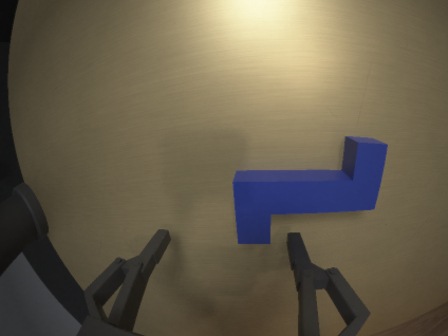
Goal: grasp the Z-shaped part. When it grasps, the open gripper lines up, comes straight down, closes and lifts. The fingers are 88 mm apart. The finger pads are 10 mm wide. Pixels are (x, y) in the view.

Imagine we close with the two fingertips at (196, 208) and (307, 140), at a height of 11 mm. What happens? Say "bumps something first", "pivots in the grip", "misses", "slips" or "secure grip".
slips
